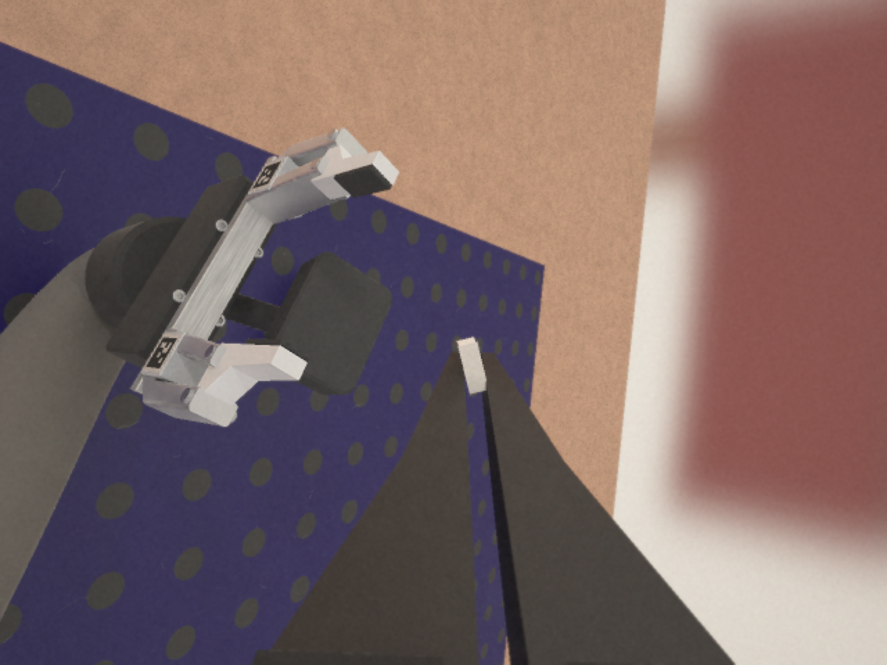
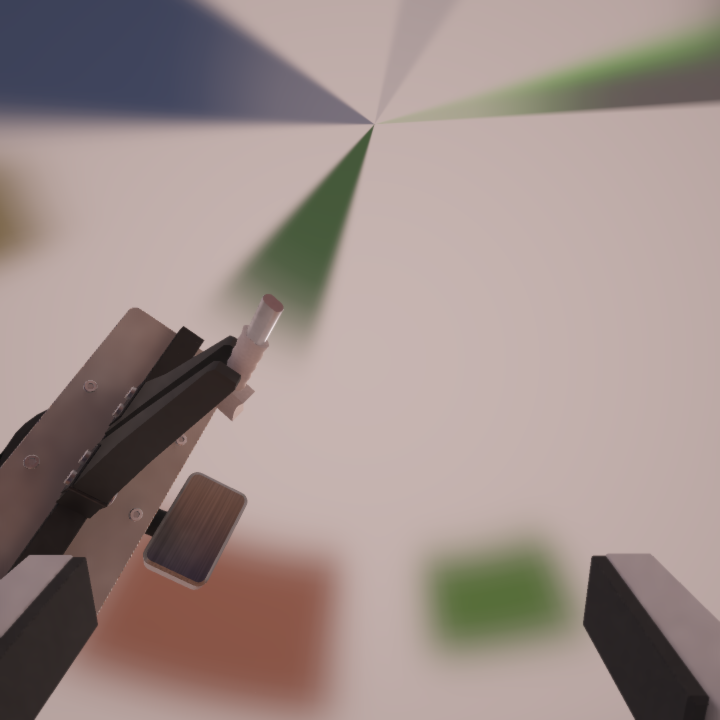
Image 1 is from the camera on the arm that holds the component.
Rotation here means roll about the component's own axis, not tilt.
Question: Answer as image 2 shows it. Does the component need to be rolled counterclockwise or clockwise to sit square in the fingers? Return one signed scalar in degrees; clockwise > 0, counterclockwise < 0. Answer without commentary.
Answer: -15.6
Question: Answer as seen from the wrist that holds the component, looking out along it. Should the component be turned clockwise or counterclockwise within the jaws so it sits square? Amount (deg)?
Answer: Clockwise, 15.6°
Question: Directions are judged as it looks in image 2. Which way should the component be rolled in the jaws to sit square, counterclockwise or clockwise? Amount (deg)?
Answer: Counterclockwise, 15.6°
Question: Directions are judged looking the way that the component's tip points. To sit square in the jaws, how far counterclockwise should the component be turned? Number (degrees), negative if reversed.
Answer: -15.6
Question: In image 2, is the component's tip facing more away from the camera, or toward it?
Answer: Toward
